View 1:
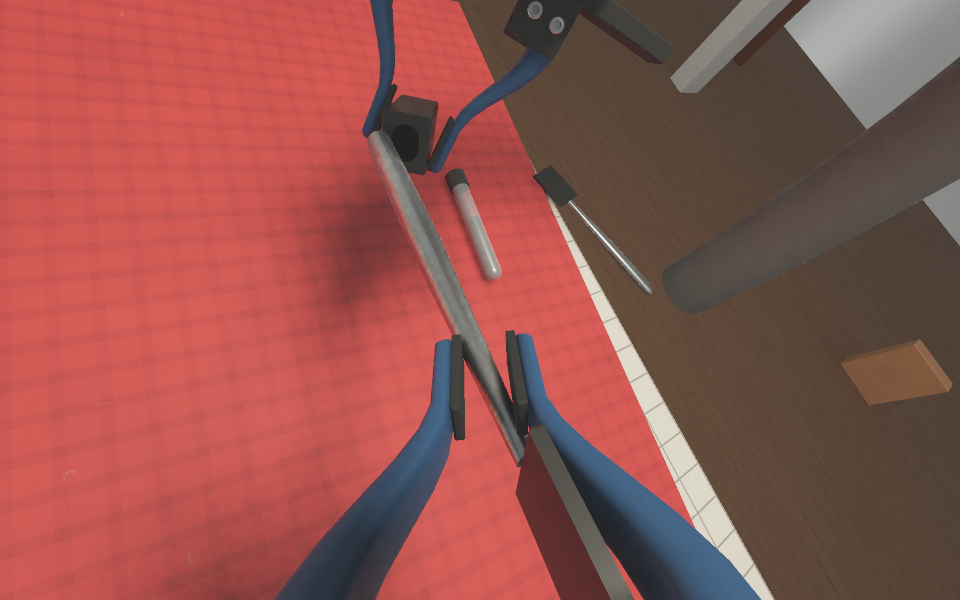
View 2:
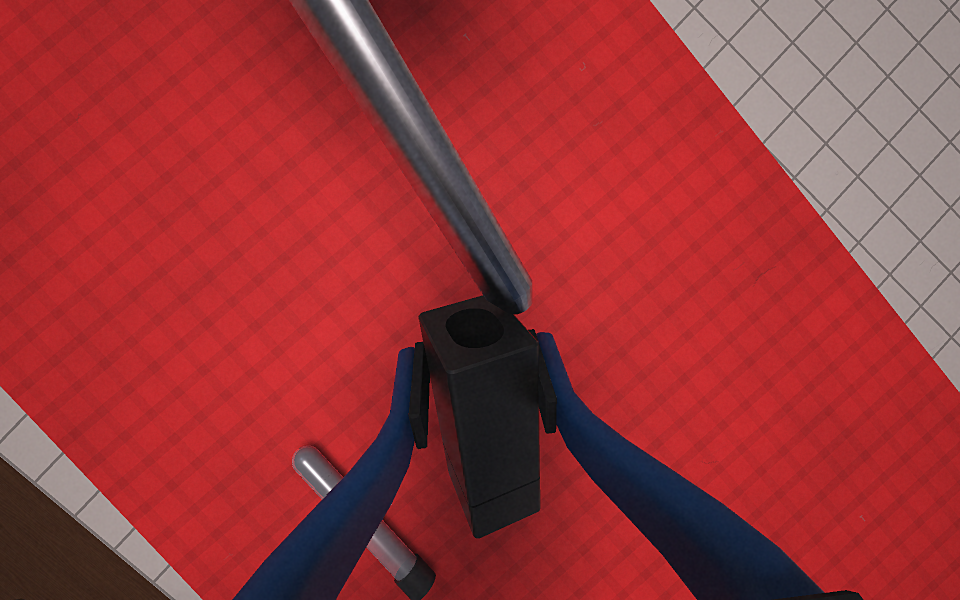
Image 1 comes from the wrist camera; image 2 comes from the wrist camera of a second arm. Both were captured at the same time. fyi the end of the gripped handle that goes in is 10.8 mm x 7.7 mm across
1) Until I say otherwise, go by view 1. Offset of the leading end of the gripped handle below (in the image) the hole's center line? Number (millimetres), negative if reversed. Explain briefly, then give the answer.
Leading end at [377, 140], hole at [404, 143]
Gap along the axis ≈ 1.4 mm
Pushed straight in, it lands at [378, 139]
Its miss has a component of 4.2 px toward the top of the picture
Scale that way ≈ 3.04 px/mm
Offset = 4.2 / 3.04 = 1.4 mm
Final answer: -1.4
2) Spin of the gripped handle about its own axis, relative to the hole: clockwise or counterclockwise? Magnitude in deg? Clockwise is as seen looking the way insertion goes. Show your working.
Across its leading end, its midline runs from [370, 141] to [384, 139]
Matched to the hole, that would run from [370, 139] to [384, 140]
So it's rolled about 15° counterclockwise
Final answer: 15° counterclockwise
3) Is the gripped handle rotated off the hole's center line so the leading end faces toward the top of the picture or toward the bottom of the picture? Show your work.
Leading end at [377, 140]
50 mm back along its center line: [417, 227]
If it were straight, that would be at [342, 180]
The difference has a component of 54.5 px toward the bottom of the picture
At about 3.82 px/mm, that's 54.5 / 3.82 = 14.3 mm
Its back end leans asin(14.3 / 50) = 17° that way, so its leading end points toward the top of the picture
Final answer: Up
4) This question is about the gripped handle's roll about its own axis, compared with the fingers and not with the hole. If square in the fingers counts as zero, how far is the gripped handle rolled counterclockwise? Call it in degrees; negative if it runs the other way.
-3
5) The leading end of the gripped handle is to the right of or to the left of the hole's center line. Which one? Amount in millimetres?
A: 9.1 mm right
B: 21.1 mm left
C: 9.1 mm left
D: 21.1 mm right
C
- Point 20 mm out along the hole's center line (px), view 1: [397, 156]
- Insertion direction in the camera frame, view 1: [-0.04, -0.52, 0.85]
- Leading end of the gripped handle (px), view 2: [518, 305]
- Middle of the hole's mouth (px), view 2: [474, 326]
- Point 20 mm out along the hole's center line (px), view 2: [462, 222]
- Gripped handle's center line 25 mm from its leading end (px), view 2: [446, 189]
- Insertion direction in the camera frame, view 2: [0.08, 0.85, 0.53]
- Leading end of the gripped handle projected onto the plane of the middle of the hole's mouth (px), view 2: [518, 312]
